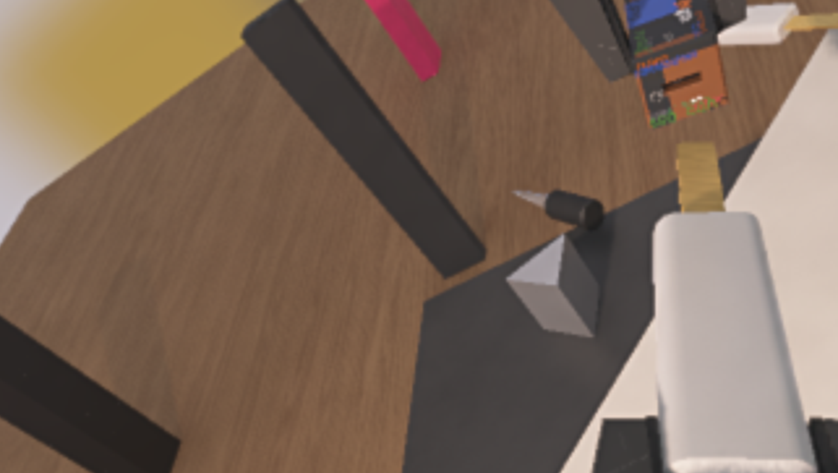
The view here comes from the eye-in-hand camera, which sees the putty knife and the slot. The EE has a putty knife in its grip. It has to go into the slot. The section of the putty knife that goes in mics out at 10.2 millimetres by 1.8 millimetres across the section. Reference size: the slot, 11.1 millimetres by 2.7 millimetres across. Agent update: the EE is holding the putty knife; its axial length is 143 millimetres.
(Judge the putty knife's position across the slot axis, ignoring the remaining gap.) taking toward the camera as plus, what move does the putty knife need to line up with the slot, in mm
+6.7 mm
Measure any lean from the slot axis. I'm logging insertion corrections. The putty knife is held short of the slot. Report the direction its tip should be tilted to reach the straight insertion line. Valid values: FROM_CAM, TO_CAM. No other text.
TO_CAM
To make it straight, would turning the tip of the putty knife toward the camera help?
Yes
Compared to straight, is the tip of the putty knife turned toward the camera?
No
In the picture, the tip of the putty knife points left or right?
right
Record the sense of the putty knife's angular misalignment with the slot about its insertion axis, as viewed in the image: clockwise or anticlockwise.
clockwise
